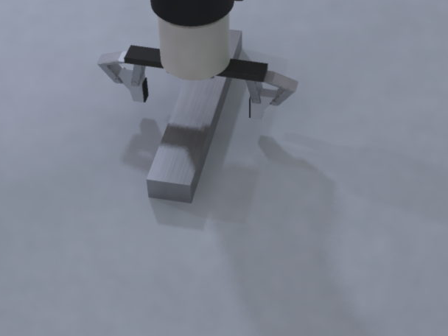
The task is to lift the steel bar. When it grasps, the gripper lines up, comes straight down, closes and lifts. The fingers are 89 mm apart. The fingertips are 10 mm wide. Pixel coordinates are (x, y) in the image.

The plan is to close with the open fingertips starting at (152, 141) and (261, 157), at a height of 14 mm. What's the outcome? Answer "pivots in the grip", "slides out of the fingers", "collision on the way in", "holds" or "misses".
pivots in the grip
